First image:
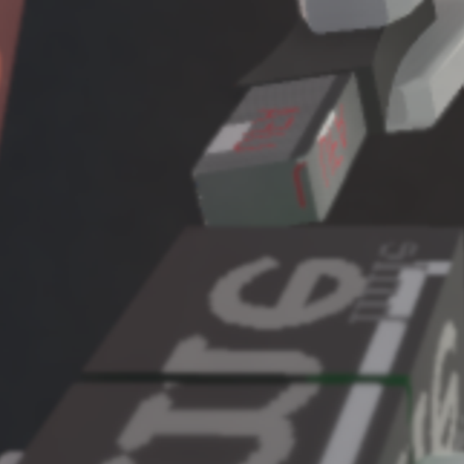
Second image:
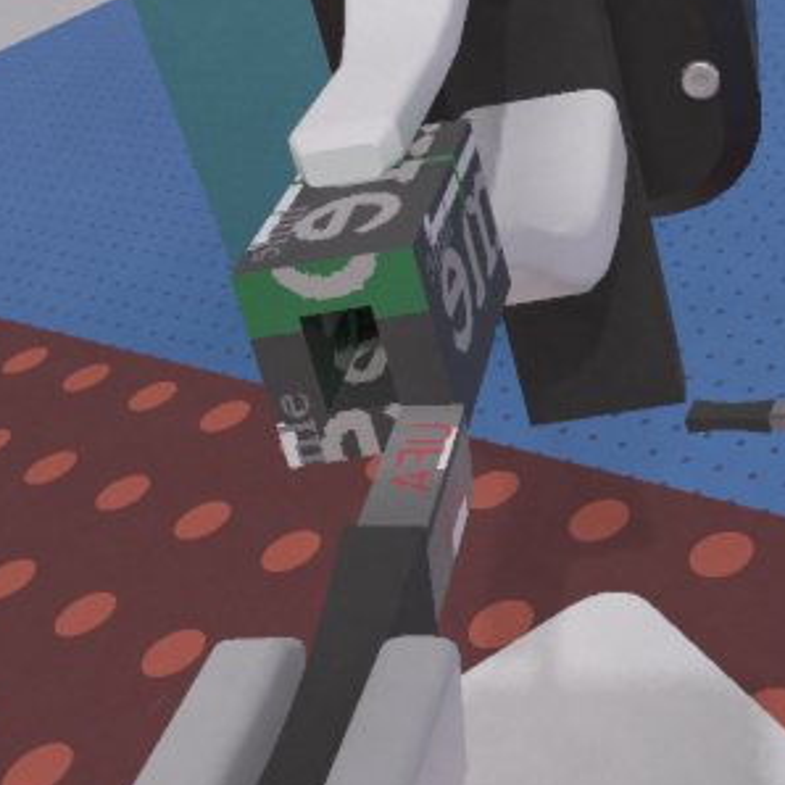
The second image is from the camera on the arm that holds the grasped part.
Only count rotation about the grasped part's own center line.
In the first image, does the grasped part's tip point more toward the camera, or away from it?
Toward
